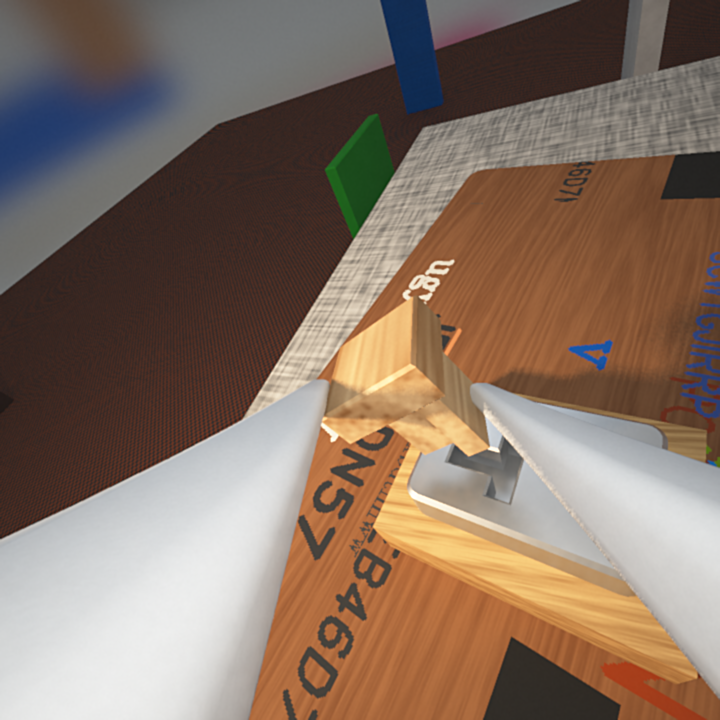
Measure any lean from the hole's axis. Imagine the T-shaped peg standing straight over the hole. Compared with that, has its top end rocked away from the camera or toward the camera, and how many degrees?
Away from the camera, 13 degrees.
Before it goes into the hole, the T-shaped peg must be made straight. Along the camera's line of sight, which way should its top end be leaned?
Toward the camera
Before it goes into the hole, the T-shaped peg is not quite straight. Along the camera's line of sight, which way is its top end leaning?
Away from the camera
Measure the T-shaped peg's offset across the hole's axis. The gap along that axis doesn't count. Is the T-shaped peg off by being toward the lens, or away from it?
Away from the lens, 1.4 mm.
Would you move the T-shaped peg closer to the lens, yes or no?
Yes
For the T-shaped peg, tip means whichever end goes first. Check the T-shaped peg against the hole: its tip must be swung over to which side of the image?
Left
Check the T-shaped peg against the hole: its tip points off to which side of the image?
Right
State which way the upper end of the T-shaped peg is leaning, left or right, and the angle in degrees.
Left, 23 degrees
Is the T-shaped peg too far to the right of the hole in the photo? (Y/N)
N
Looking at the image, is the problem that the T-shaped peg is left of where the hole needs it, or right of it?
It's left of it.
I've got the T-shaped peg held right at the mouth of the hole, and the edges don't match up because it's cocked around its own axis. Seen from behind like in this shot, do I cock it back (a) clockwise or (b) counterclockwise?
a
